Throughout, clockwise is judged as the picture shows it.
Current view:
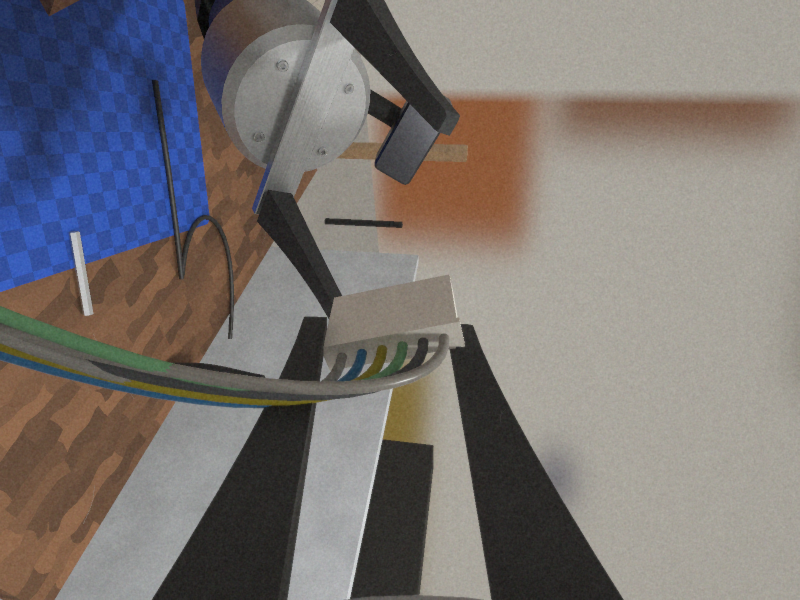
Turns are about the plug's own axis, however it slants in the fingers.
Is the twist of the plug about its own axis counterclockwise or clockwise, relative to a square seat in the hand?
counterclockwise
